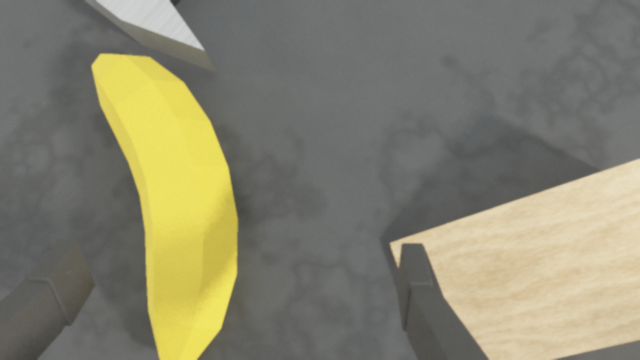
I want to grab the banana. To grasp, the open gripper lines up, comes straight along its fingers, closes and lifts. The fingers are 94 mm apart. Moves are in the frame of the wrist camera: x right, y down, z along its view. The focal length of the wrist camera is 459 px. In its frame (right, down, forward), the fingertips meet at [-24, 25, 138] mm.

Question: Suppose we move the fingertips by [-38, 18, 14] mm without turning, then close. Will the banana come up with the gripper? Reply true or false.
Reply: false

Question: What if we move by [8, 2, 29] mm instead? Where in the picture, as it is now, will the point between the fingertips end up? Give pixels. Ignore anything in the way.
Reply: [277, 256]

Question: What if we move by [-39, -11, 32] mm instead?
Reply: [151, 220]
